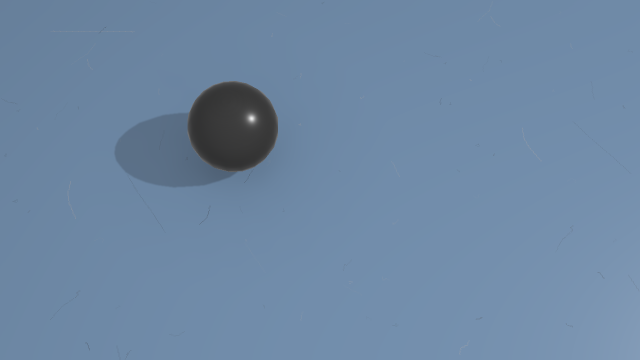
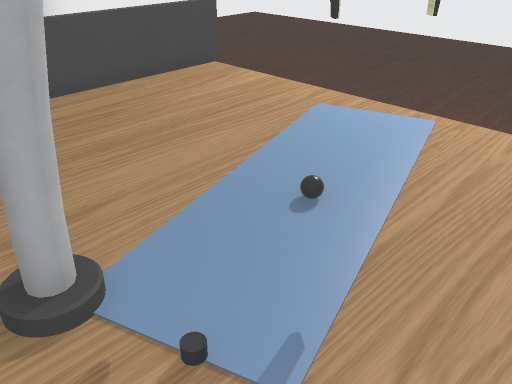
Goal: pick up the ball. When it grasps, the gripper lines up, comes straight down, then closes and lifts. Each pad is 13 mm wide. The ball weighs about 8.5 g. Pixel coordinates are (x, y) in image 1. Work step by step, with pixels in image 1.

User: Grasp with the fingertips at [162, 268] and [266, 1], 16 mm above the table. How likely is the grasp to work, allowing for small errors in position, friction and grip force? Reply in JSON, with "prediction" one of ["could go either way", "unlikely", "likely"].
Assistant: Way in: clear.
The fingers overlap it by 14 mm from their tips.
Width at the pads: 29 mm
Once gripped, the pads press on it about 10° from head-on.
Weight: about 8.5 g
Center of mass: [233, 126], 5 mm horizontally from the middle of where it's gripped
The pads can hold that.
Answer: {"prediction": "likely"}
